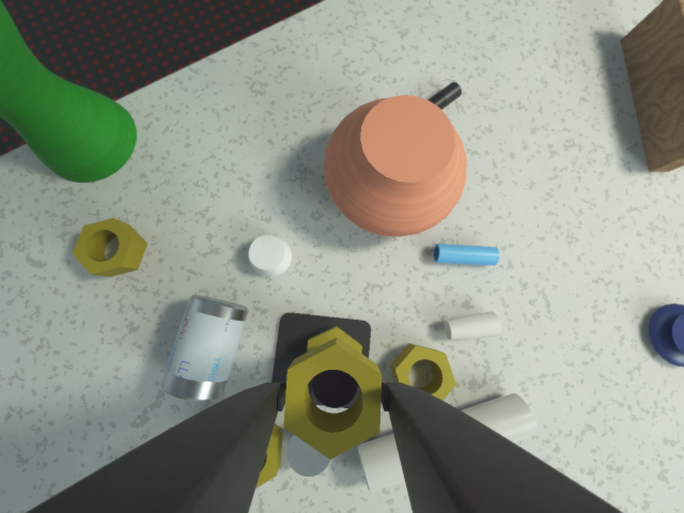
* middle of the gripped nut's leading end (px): [333, 385]
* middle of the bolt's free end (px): [335, 382]
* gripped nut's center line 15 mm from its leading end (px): [333, 396]
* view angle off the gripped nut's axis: 16°
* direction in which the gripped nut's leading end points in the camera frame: [0.00, 0.12, 0.99]
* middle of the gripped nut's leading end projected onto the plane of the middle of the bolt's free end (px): [333, 384]

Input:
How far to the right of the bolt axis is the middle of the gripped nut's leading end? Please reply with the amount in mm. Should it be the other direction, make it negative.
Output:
-0.6

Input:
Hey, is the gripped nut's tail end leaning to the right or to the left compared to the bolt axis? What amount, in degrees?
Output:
2° left

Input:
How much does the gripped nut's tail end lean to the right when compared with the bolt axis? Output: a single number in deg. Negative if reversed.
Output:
-2

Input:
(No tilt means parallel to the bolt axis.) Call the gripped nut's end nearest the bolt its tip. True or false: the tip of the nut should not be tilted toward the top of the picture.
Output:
True

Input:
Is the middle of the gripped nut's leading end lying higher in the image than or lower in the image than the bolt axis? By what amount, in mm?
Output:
0.6 mm lower
